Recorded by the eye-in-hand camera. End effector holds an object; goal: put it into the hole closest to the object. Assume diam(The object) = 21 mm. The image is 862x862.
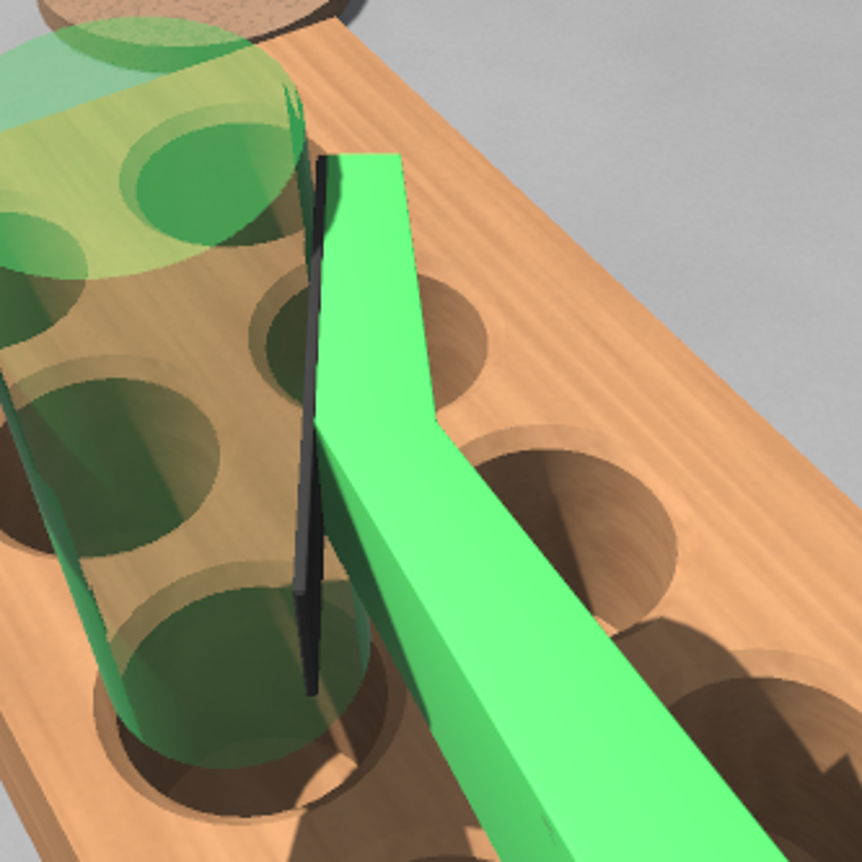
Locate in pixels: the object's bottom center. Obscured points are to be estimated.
(238, 651)
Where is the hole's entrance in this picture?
(251, 683)
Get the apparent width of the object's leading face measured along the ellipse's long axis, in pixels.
243 px
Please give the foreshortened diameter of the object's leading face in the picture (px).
206 px
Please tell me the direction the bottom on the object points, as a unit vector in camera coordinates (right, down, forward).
[0.04, 0.66, 0.75]
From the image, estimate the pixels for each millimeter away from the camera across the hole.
10.5
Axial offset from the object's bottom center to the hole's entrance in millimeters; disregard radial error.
4 mm
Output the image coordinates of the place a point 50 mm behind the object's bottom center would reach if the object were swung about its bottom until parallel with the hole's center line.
(173, 144)
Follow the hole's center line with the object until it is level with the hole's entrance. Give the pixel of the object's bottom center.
(242, 678)
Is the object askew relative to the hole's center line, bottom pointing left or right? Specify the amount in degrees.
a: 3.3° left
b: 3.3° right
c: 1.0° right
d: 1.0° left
b
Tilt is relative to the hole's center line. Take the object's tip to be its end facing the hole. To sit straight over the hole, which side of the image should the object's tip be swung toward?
Left
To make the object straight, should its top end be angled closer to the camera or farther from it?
It should be angled farther from the camera.
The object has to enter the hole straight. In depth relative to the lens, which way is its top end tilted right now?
Toward the lens
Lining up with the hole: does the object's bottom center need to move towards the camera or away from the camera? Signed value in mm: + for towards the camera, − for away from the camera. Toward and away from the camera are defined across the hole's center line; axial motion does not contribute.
1
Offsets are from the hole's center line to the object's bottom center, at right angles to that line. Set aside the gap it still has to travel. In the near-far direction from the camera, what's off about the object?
It's too far from the camera.
